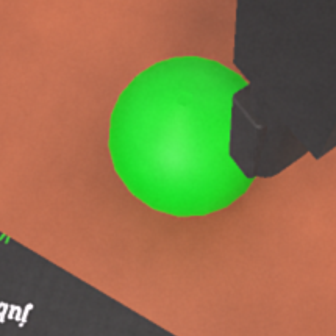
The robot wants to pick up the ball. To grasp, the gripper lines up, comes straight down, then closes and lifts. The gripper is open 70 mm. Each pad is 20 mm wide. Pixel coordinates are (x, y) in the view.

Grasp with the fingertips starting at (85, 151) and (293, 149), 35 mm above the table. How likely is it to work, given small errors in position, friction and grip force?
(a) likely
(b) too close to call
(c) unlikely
b
